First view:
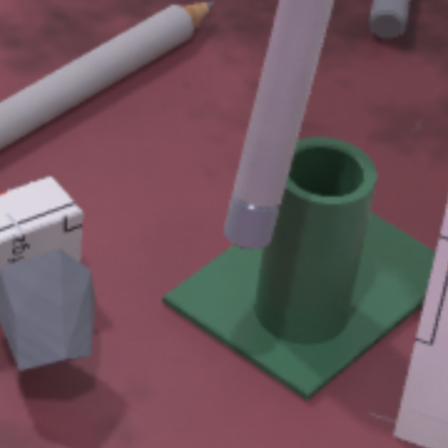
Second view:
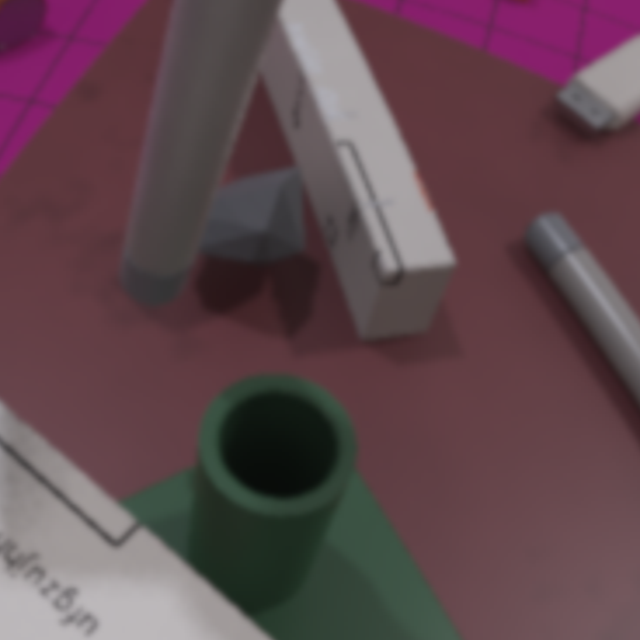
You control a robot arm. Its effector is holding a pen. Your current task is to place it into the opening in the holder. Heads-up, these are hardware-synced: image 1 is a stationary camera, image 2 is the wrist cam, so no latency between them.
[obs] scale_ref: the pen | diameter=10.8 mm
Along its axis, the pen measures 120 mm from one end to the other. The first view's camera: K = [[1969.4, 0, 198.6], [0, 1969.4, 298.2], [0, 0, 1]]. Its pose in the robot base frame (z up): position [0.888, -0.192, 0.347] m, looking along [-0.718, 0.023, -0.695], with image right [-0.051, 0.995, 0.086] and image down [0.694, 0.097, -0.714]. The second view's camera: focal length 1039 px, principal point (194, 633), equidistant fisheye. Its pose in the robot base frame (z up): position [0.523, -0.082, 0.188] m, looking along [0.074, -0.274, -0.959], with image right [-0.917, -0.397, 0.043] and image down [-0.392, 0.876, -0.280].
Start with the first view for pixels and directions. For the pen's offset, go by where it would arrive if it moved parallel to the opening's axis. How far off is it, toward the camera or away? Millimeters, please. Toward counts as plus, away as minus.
+30.3 mm
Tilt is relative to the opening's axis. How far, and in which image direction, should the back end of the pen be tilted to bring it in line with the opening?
5° to the left
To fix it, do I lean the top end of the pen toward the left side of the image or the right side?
Left side
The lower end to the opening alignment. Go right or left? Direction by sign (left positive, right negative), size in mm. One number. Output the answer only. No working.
-15.5
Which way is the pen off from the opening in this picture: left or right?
left
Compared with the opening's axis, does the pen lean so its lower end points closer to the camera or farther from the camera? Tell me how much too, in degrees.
closer, 10°
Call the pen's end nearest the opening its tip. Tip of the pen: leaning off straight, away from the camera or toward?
Toward
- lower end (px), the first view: (246, 238)
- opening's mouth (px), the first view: (325, 169)
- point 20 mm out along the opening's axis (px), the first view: (337, 103)
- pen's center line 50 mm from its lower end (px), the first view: (296, 41)
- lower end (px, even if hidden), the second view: (152, 277)
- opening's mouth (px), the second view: (278, 441)
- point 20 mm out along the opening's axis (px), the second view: (296, 374)
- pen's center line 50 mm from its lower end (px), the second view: (201, 93)
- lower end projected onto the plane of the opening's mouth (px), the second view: (152, 285)
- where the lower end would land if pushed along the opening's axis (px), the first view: (245, 245)
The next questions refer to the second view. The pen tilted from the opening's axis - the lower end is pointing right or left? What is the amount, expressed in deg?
left, 7°
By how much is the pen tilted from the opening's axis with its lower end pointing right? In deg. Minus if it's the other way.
-7
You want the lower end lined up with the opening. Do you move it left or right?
right
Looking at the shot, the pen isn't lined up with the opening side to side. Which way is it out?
Left
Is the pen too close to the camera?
No.
